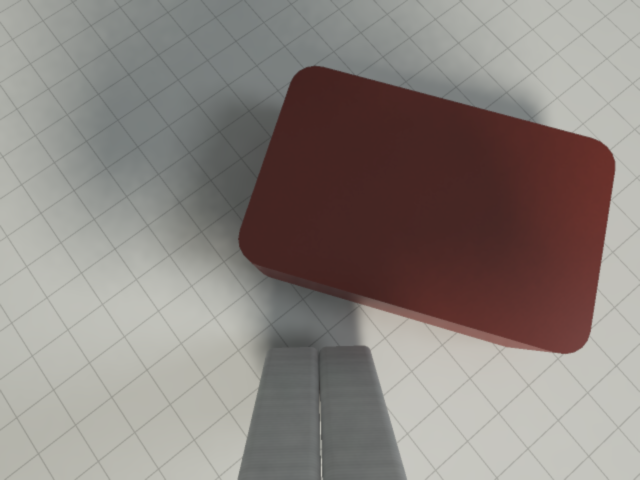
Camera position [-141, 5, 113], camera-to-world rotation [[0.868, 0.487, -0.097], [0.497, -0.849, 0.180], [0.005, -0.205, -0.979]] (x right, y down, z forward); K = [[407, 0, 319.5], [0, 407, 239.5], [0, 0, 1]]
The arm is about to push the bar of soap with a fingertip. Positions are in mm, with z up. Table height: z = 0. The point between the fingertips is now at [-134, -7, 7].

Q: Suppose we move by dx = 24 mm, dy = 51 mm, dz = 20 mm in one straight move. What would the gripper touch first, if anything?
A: The bar of soap
